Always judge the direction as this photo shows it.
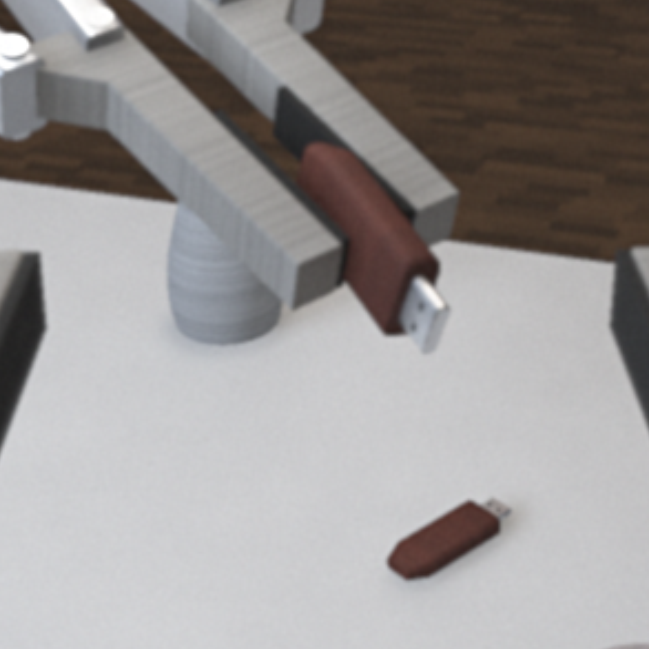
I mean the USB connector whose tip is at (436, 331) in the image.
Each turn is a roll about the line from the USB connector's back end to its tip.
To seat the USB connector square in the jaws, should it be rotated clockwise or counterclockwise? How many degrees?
Counterclockwise, 14 degrees
